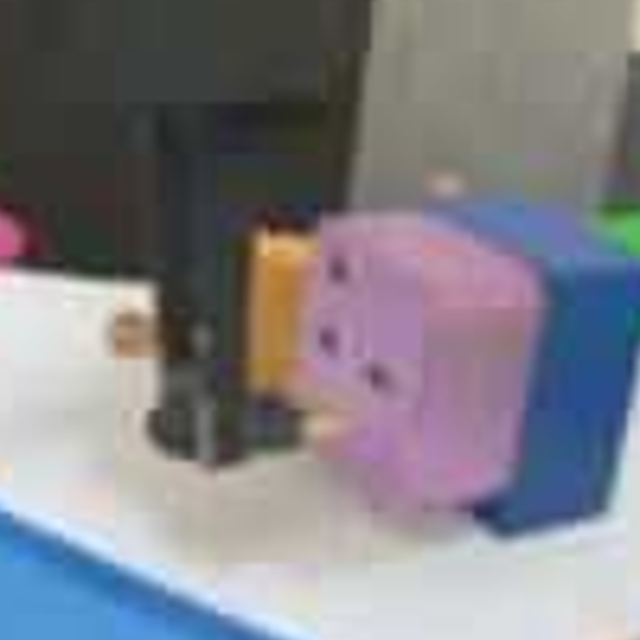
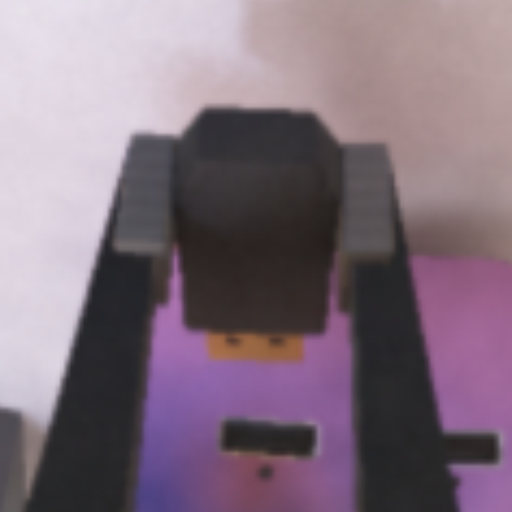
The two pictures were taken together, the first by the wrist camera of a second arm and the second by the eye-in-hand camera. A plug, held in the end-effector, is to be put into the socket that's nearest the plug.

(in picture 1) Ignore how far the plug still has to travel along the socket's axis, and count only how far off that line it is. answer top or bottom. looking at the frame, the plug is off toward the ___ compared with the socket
bottom
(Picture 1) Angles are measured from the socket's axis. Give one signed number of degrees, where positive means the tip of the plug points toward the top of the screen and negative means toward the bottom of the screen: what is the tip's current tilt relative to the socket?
-2
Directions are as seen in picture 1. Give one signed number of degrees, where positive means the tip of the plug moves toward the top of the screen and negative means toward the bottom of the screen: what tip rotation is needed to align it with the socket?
2
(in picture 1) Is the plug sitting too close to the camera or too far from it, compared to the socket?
Too far
